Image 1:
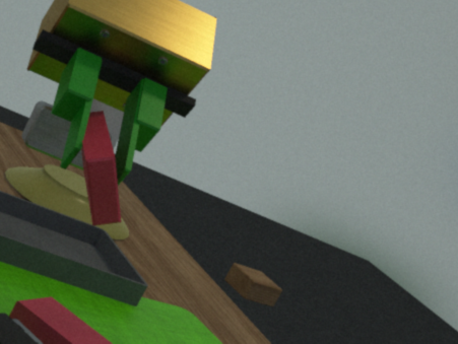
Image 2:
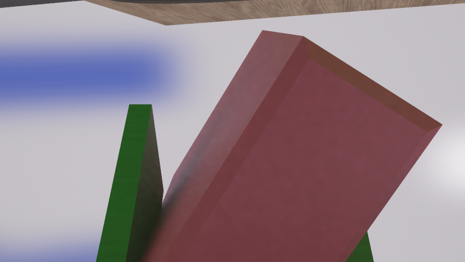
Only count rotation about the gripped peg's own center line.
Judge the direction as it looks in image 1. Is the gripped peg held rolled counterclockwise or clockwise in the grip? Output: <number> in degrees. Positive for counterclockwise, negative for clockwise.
32
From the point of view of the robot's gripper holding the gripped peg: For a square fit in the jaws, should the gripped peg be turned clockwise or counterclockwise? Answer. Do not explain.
counterclockwise
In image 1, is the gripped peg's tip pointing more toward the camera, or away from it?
toward
